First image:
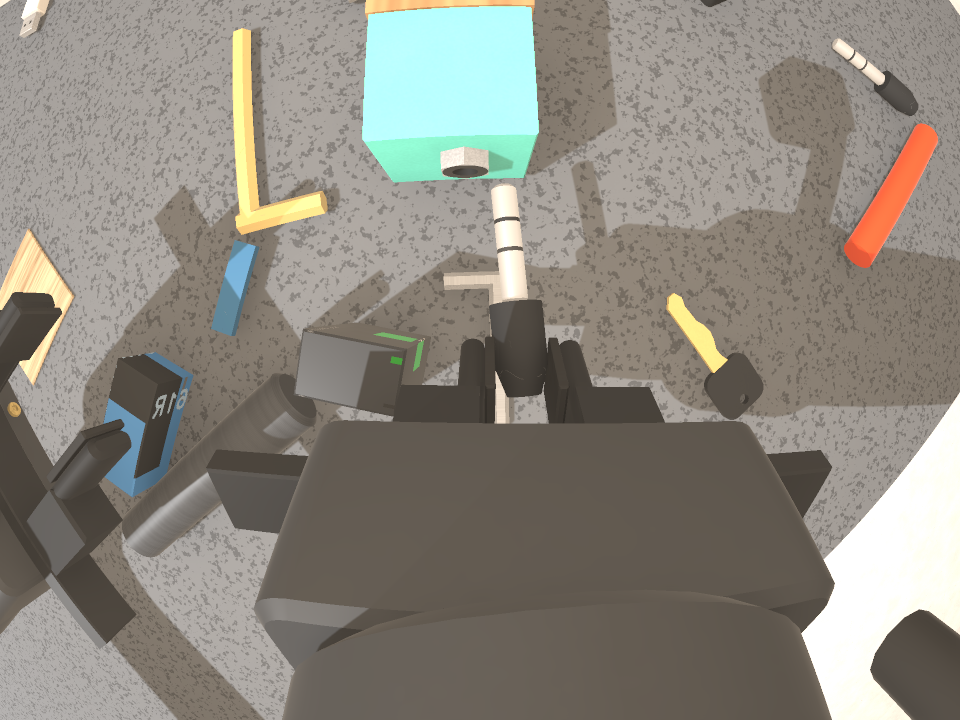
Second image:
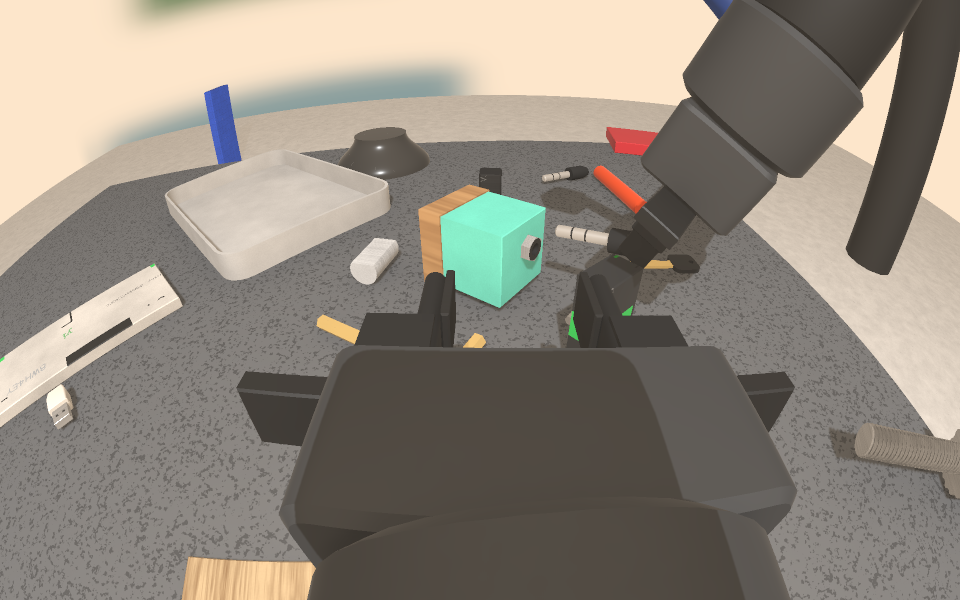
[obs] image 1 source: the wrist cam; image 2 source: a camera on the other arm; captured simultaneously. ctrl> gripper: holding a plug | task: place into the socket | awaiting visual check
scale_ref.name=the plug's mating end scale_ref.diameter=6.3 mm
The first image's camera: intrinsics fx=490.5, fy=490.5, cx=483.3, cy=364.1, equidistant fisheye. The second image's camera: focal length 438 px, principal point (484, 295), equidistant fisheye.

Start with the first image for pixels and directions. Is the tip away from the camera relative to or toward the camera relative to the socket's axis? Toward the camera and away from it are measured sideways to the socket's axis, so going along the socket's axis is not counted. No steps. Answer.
toward

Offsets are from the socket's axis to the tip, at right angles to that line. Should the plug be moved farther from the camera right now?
Yes

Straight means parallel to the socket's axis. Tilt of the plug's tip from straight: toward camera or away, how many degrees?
Away, 6°

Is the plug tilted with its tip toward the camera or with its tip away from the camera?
It's tilted 6° with its tip away from the camera.

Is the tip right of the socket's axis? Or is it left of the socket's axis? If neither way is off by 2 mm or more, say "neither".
right

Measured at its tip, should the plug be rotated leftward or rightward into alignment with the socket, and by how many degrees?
Rightward, 4°

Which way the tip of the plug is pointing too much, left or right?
It points too much to the left.
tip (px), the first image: (503, 186)
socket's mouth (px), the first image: (465, 171)
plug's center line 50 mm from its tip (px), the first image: (523, 386)
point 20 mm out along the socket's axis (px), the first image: (466, 243)
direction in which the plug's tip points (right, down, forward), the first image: [-0.09, -1.00, -0.01]
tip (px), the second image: (556, 230)
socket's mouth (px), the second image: (535, 249)
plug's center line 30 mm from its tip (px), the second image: (610, 240)
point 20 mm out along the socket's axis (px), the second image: (568, 261)
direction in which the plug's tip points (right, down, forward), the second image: [-0.85, -0.22, 0.49]
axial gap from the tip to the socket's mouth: 6.9 mm
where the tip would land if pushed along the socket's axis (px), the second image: (545, 226)
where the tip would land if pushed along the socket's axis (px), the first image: (502, 160)

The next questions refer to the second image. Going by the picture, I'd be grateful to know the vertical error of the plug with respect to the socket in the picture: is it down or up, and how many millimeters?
Up, 13.2 mm

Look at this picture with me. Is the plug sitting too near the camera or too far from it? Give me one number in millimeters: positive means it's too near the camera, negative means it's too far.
-3.4 mm

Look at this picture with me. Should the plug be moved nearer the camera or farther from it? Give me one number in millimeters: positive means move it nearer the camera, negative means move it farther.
+3.4 mm
